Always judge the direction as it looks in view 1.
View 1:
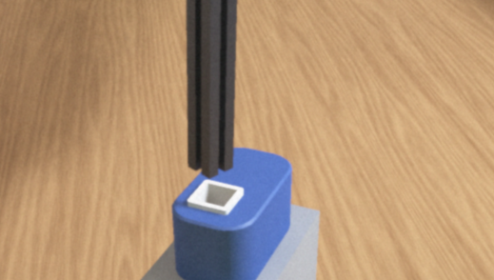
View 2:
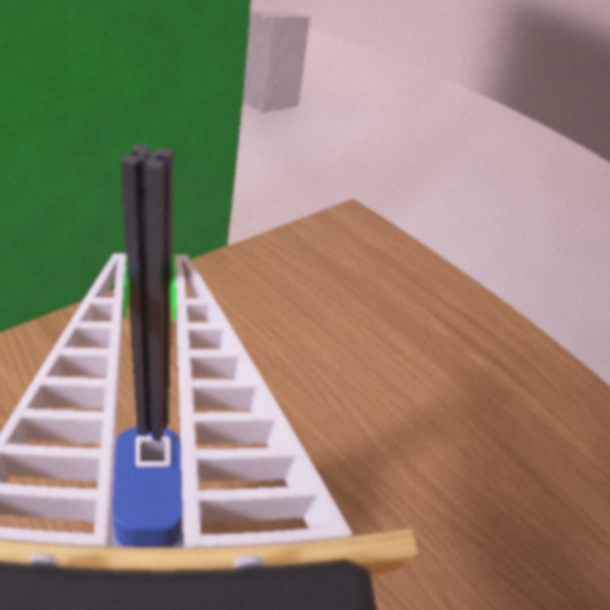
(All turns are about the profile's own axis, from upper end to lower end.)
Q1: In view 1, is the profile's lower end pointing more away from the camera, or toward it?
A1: away
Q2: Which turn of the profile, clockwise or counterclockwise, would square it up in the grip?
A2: counterclockwise
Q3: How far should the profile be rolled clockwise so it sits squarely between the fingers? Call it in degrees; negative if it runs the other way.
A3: -22
